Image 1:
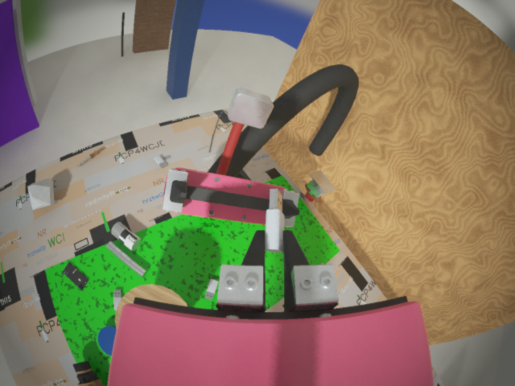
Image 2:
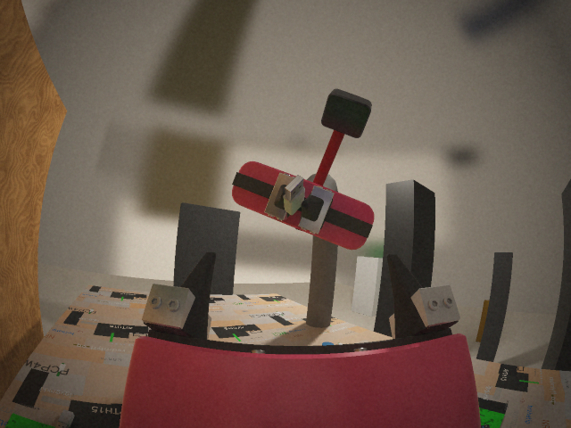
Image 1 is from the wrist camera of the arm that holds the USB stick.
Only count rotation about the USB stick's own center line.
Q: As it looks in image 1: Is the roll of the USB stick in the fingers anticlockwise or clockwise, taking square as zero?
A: anticlockwise

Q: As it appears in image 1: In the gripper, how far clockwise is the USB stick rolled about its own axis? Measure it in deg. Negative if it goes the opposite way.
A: -18

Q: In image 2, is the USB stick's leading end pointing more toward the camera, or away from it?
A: toward

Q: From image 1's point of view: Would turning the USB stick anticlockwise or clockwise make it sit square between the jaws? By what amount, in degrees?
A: 18° clockwise
